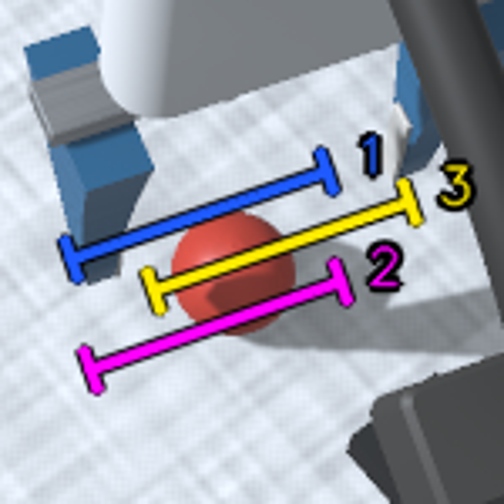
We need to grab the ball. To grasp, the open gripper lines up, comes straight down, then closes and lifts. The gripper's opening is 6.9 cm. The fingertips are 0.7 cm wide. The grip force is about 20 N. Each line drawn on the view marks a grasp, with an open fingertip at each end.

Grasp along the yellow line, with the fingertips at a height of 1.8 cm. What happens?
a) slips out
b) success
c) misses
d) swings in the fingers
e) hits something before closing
b
